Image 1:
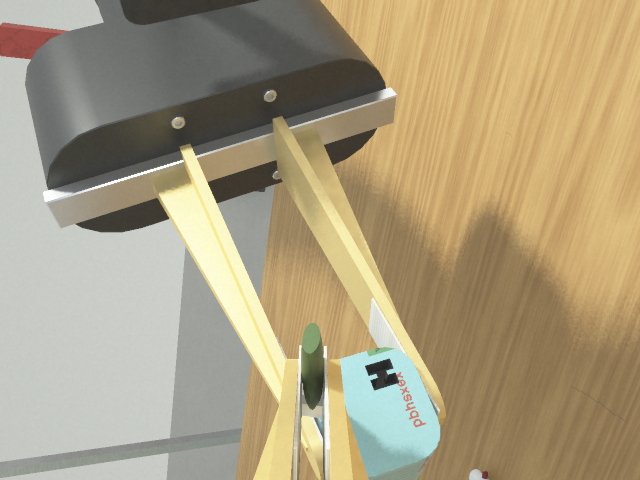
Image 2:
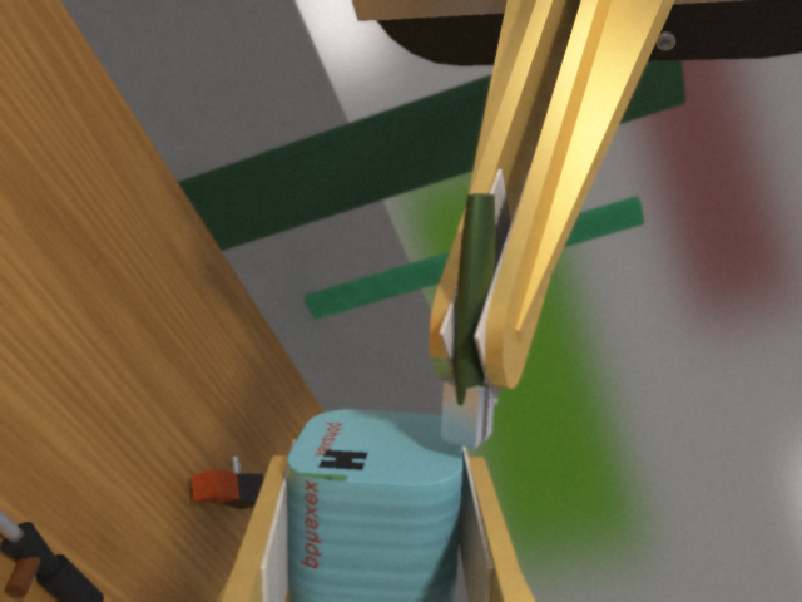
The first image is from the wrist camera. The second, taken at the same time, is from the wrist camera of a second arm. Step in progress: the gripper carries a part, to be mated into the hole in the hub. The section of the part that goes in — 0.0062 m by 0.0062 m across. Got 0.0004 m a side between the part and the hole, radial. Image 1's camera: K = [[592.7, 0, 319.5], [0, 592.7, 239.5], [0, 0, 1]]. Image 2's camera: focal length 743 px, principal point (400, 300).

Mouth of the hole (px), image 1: (382, 374)
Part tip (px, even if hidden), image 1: (314, 406)
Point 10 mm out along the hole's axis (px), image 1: (385, 358)
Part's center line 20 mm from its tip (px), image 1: (313, 376)
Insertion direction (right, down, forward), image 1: [-0.01, 0.56, 0.83]
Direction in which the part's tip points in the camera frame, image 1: [0.01, 0.56, 0.83]
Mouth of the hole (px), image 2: (343, 459)
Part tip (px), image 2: (466, 440)
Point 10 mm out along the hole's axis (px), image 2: (344, 400)
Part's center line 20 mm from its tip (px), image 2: (473, 321)
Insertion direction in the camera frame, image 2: [-0.03, 0.98, 0.21]
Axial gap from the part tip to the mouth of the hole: 2.9 mm
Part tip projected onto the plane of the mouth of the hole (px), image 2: (465, 457)
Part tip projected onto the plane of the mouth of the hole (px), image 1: (314, 410)
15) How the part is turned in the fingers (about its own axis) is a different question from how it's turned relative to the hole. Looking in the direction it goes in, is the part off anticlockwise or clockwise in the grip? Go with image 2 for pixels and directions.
clockwise
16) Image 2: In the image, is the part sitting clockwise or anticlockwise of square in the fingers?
clockwise
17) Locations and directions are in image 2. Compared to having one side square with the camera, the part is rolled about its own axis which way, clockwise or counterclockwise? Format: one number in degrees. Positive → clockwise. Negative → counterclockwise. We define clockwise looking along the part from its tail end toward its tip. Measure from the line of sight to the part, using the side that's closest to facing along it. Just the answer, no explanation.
24.5
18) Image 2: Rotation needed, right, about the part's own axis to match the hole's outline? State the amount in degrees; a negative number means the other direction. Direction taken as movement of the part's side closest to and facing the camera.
25.8
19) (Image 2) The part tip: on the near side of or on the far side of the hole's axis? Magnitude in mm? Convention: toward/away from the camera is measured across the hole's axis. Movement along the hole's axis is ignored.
2.3 mm to the far side
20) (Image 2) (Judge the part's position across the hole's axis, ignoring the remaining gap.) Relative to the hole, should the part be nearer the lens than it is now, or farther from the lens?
Nearer
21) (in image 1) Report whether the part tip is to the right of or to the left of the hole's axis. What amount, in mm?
15.9 mm left
